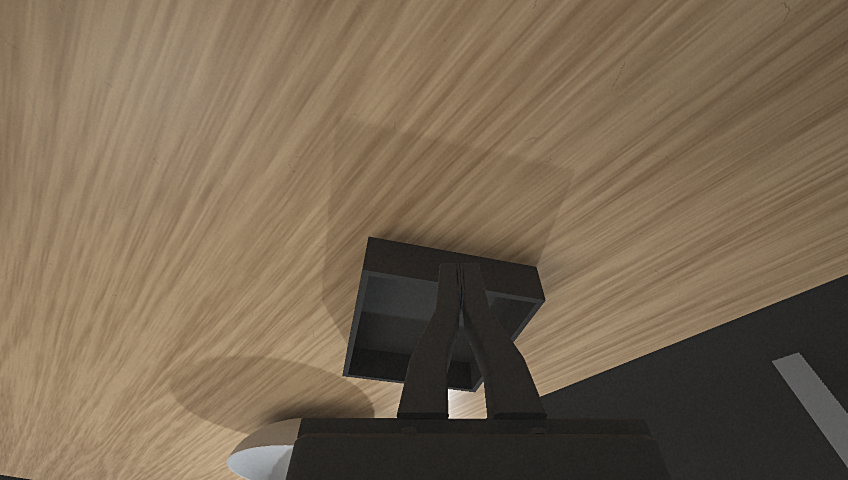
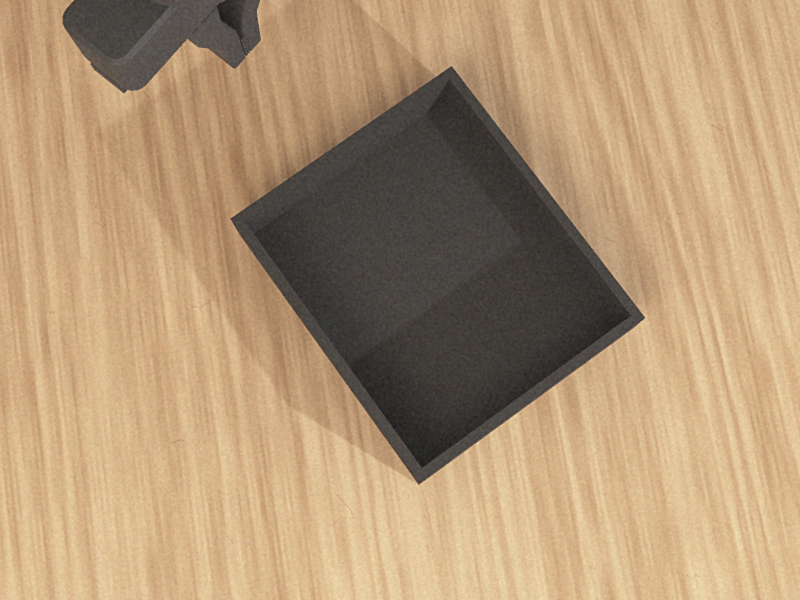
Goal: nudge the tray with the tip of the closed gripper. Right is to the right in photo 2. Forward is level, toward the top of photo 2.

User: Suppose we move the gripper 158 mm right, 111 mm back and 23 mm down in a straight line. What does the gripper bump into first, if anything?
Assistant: Nothing
